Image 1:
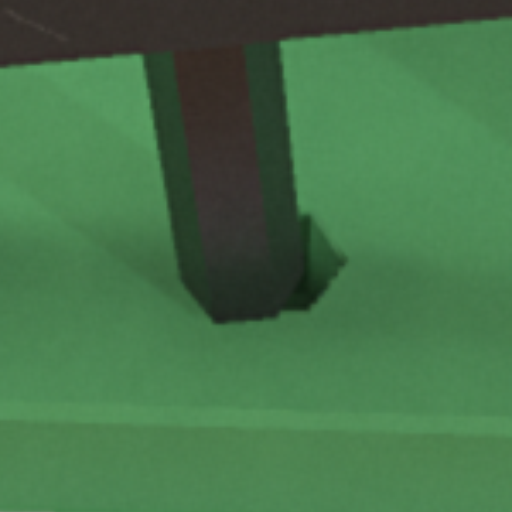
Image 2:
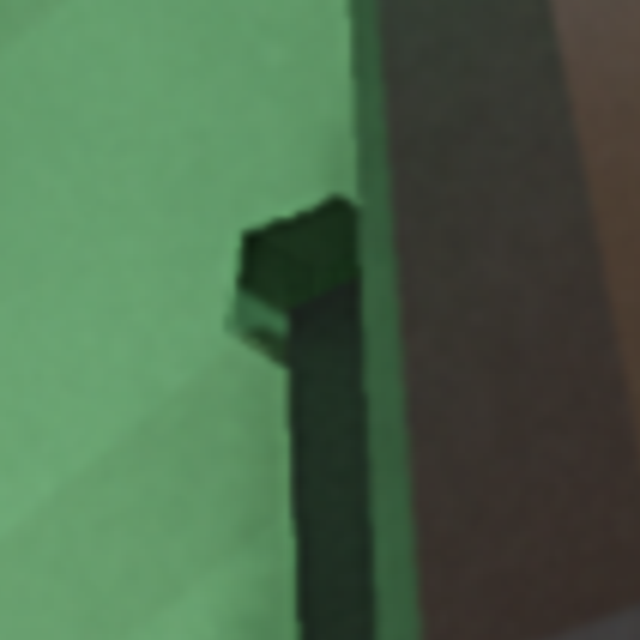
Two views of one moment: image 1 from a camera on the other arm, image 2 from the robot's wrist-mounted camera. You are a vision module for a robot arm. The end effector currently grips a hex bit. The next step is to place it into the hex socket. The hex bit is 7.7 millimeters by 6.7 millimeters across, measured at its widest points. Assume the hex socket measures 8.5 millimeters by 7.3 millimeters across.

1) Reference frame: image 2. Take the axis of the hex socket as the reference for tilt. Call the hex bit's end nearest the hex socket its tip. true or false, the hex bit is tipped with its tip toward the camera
true
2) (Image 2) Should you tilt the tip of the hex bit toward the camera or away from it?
away
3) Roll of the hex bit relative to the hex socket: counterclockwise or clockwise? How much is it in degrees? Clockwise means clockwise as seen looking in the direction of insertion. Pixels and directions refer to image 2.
5.8° counterclockwise
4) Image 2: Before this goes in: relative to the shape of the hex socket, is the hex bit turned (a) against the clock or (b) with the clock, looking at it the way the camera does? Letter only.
a
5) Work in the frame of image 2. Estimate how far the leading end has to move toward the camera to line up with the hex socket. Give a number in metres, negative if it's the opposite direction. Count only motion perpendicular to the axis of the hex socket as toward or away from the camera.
0.0022
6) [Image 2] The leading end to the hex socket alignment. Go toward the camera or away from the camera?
Toward
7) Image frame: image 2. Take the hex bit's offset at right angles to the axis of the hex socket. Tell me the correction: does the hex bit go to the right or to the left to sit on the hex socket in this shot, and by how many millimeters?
To the left, 1.7 millimeters
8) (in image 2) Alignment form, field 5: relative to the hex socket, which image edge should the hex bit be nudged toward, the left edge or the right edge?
Left edge
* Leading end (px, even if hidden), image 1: [243, 279]
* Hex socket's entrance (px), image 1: [275, 257]
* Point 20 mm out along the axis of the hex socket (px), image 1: [277, 58]
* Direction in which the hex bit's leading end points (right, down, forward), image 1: [0.07, 0.46, 0.88]
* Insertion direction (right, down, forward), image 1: [-0.01, 0.48, 0.88]
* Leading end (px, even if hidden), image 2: [369, 341]
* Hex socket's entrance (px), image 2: [326, 291]
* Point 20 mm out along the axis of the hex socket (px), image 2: [333, 578]
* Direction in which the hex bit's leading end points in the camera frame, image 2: [0.00, -0.39, 0.92]
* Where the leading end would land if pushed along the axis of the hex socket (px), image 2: [369, 336]
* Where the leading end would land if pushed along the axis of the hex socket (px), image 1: [243, 283]
